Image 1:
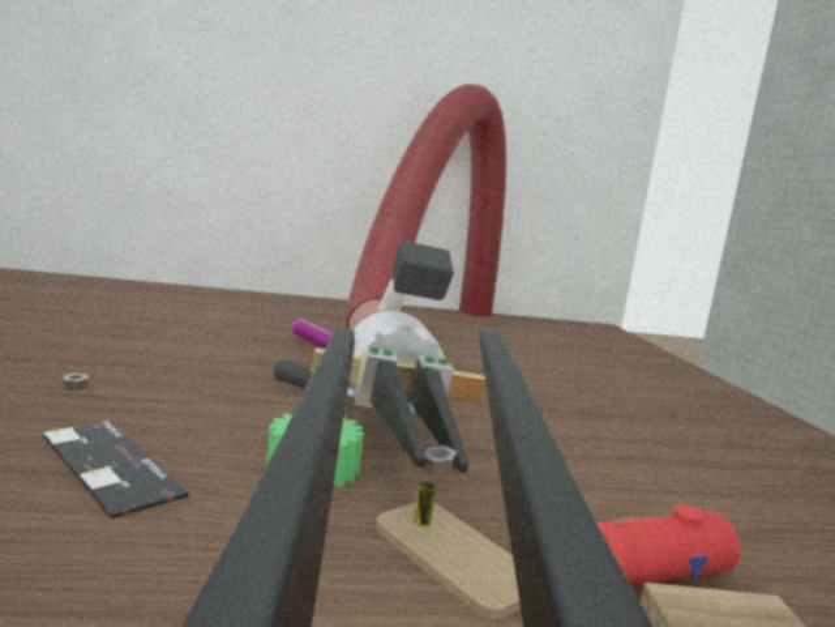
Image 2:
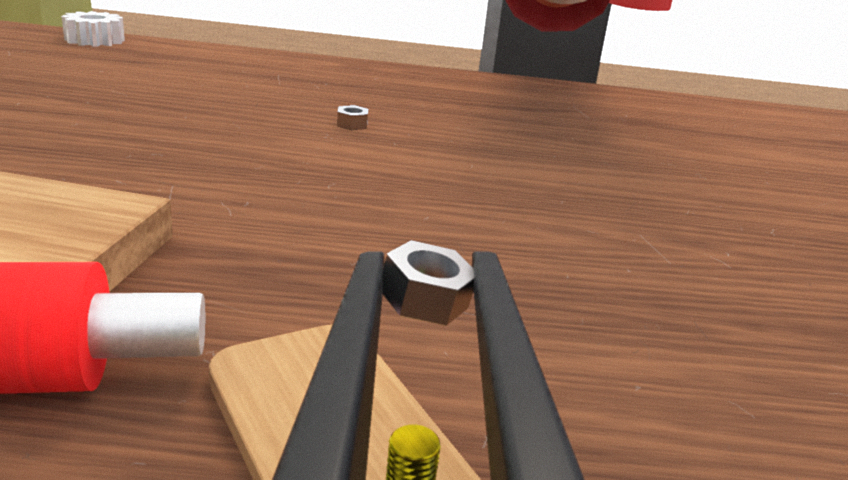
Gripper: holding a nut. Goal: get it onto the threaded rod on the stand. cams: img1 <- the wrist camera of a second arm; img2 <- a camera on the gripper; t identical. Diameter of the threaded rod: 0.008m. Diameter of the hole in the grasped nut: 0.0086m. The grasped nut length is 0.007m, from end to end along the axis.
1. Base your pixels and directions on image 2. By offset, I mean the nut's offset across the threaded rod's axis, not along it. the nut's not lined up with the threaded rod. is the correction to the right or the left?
to the right
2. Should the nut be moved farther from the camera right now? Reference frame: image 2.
No
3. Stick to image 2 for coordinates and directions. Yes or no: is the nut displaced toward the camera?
No
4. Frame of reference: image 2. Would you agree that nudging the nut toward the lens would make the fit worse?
No
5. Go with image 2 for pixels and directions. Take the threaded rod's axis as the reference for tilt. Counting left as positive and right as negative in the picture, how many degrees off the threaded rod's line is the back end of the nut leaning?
-8°
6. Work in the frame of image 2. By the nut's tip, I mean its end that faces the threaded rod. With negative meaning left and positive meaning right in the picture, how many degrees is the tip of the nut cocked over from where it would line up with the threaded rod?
-8°
